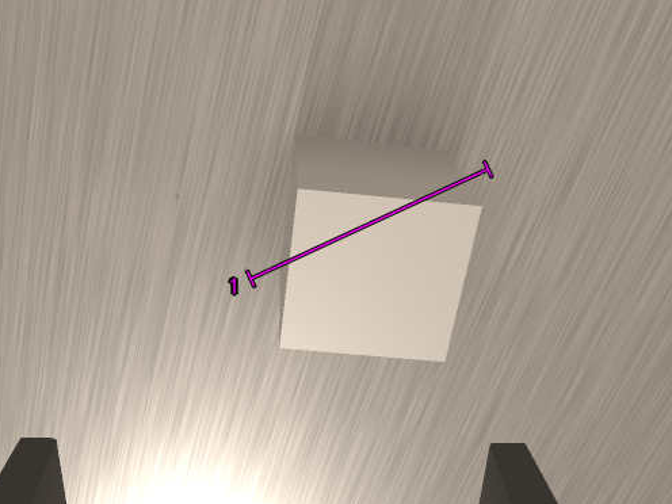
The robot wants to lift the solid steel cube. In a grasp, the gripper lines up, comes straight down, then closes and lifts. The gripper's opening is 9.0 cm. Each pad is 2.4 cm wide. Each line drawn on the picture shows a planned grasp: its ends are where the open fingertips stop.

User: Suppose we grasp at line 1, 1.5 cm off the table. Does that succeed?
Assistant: Yes
